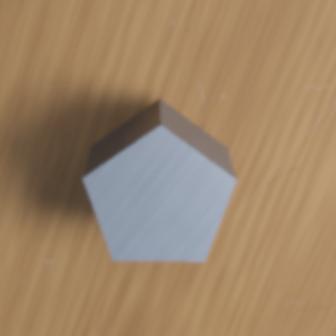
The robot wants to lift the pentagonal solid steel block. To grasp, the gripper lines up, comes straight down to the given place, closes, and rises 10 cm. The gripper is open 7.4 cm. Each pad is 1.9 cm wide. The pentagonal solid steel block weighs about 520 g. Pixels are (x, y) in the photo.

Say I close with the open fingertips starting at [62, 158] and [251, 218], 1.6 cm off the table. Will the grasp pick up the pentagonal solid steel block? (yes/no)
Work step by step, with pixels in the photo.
Way in: clear.
The fingers overlap it by 2.1 cm from their tips.
Width at the pads: 5.0 cm
Once gripped, the pads press on it head-on.
Weight: about 520 g
Center of mass: [159, 184], 0.3 cm horizontally from the middle of where it's gripped
The pads can hold that.
Answer: yes
